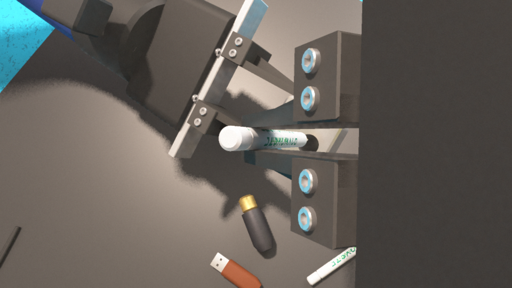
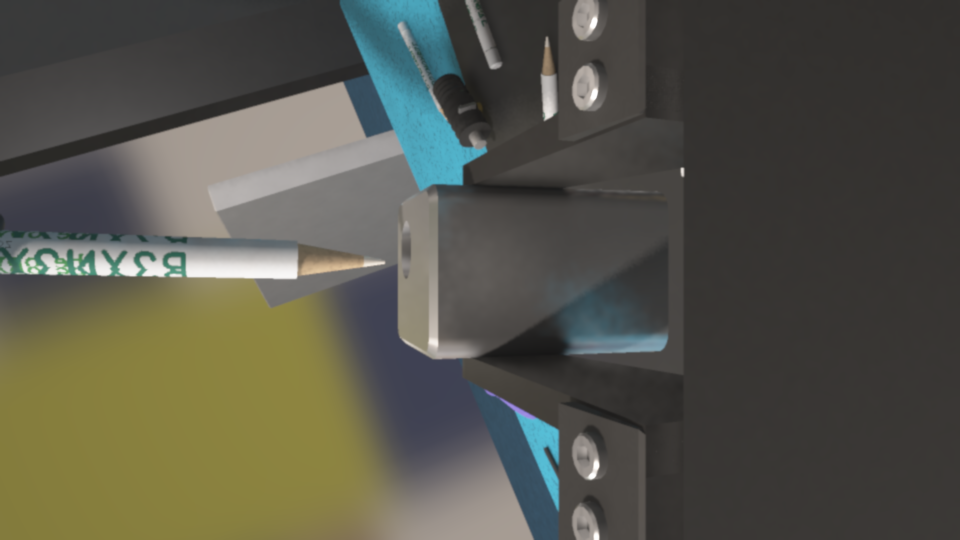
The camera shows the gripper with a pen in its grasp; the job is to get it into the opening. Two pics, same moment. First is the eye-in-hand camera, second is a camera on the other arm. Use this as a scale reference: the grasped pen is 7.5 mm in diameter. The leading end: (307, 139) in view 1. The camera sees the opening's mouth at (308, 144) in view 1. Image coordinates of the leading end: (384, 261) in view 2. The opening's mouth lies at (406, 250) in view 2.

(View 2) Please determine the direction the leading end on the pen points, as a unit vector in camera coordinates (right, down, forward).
[0.95, 0.02, 0.31]

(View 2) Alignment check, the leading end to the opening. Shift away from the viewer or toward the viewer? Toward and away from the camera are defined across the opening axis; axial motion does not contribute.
away

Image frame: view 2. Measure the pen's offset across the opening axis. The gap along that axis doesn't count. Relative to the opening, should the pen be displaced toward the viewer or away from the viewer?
Away from the viewer

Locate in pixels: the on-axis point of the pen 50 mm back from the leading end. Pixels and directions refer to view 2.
(111, 254)

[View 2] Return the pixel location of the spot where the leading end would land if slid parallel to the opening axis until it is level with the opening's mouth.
(406, 261)

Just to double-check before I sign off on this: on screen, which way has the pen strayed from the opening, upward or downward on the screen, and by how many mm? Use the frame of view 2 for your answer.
Downward, 2 mm

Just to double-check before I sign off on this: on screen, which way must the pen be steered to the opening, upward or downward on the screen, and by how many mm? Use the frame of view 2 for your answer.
Upward, 2 mm

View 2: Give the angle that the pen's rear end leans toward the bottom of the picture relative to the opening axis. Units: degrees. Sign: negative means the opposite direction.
-1.3

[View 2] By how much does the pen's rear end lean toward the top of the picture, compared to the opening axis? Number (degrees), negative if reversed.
1.3

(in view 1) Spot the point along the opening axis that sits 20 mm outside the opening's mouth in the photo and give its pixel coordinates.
(301, 144)

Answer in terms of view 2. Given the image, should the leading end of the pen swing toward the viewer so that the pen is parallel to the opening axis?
yes

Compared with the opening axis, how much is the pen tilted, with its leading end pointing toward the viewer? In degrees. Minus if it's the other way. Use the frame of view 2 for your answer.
-2.0

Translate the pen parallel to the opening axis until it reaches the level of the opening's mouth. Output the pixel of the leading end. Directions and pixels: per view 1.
(308, 139)

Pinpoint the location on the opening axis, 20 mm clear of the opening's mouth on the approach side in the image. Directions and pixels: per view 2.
(306, 249)
